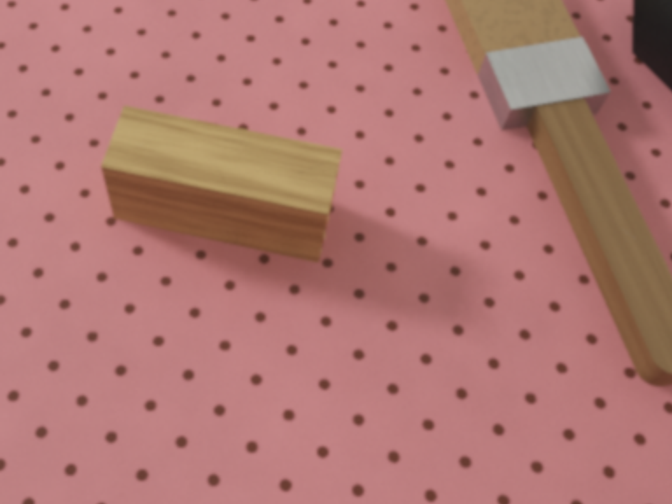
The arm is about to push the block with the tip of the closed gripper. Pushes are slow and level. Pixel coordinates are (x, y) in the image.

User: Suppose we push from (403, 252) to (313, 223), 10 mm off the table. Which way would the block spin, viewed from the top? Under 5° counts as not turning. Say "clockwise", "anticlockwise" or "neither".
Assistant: neither
